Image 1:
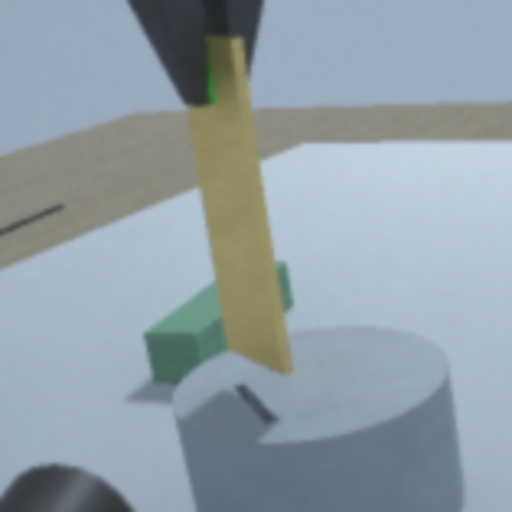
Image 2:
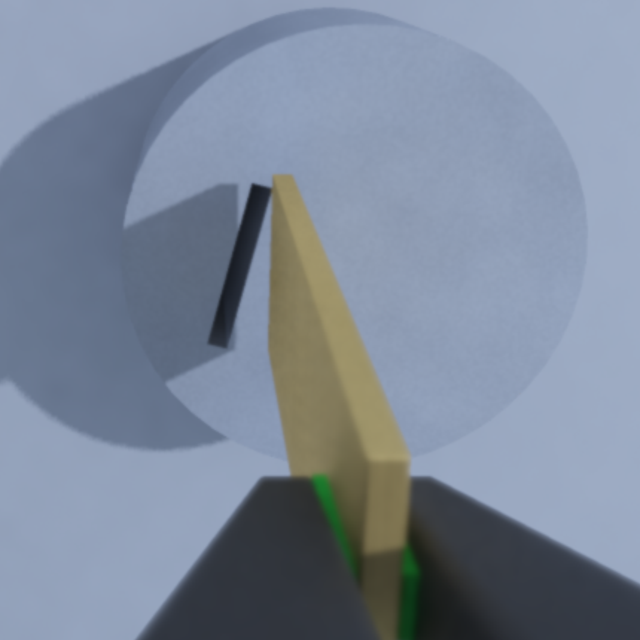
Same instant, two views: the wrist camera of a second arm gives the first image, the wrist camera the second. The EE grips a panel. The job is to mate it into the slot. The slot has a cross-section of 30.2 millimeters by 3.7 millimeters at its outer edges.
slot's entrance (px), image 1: [254, 402]
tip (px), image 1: [259, 361]
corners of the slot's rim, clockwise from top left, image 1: [232, 386], [244, 383], [278, 420], [265, 424]
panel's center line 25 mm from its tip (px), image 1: [244, 276]
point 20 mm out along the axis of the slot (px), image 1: [242, 335]
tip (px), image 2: [279, 263]
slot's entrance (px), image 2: [239, 268]
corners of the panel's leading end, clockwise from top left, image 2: [272, 174], [292, 174], [286, 347], [267, 347]
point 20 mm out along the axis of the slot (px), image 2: [244, 309]
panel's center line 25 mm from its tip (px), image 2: [294, 319]
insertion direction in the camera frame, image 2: [0.01, -0.29, 0.96]
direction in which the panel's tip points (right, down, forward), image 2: [0.01, -0.29, 0.96]
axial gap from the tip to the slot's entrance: 9.3 mm
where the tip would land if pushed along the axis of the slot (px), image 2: [275, 246]
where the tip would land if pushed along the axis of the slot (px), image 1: [265, 391]

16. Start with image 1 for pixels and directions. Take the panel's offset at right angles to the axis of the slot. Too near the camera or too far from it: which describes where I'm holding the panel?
Too far from it.

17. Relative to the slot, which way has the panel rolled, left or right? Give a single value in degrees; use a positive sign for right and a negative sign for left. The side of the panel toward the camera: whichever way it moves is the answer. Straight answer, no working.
14.0

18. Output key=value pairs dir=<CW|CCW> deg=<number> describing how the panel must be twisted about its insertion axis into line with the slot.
dir=CW deg=14.0

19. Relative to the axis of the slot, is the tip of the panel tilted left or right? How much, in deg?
0.0°

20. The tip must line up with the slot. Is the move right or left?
left

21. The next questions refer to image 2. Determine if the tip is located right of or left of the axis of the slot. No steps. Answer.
right

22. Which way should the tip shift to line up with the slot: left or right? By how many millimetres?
left, 6.8 mm
